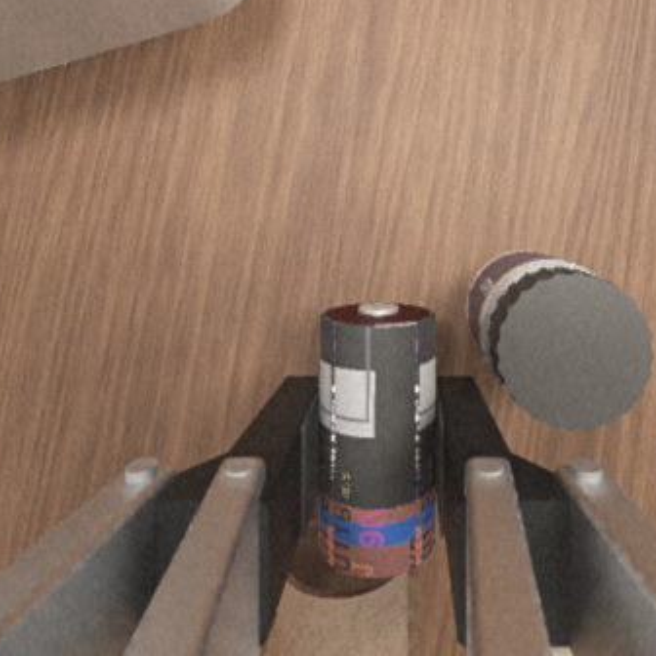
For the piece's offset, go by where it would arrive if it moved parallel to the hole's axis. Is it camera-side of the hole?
Yes.

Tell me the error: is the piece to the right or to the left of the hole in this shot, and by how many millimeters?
To the right, 7.7 millimeters

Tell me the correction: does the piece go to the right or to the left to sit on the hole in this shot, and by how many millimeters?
To the left, 7.7 millimeters

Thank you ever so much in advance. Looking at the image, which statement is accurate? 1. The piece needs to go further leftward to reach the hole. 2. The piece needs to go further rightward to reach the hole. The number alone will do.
1
